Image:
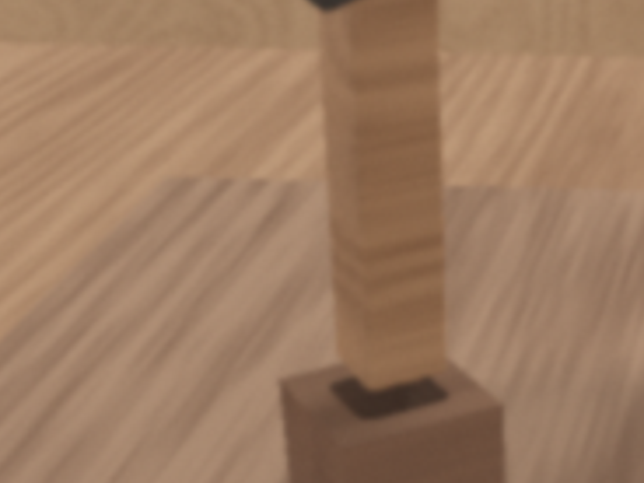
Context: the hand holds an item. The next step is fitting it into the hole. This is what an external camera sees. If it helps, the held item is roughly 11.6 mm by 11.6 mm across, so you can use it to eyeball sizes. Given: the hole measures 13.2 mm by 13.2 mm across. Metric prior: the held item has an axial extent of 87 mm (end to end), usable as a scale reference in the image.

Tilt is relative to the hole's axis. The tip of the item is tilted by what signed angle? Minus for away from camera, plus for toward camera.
-4°

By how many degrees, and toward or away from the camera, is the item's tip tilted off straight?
4 degrees, away from the camera.

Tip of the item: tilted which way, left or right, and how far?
2° to the left
